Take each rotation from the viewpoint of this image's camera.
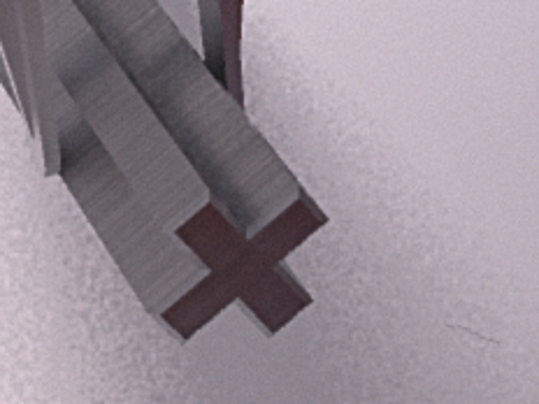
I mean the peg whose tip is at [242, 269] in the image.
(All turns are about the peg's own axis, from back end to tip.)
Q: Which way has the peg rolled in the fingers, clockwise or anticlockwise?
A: anticlockwise
